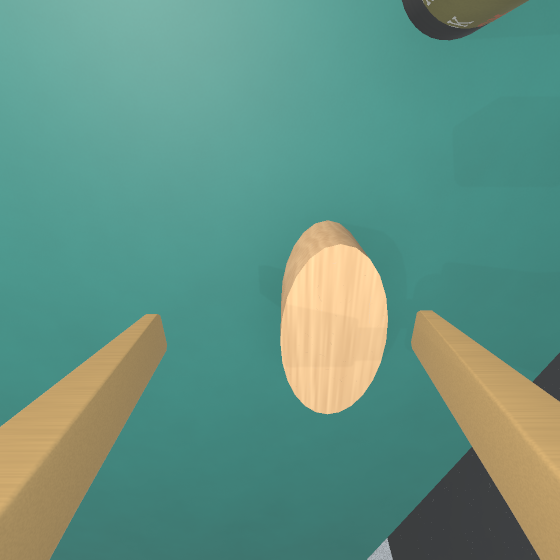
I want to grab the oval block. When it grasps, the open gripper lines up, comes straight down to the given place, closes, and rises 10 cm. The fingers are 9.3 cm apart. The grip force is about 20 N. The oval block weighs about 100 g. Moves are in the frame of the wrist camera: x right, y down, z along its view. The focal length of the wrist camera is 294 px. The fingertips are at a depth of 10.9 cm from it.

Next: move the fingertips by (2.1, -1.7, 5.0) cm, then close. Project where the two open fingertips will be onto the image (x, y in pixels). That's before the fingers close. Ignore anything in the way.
(238, 284) and (410, 281)

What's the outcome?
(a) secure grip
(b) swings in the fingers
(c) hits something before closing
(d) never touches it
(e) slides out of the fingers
a

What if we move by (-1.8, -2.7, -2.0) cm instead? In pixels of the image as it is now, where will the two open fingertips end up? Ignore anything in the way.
(80, 254) and (384, 249)

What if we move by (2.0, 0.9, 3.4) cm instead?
(231, 336) and (423, 334)

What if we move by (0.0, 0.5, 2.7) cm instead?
(186, 331) and (387, 328)

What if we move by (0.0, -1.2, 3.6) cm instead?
(193, 294) and (380, 292)
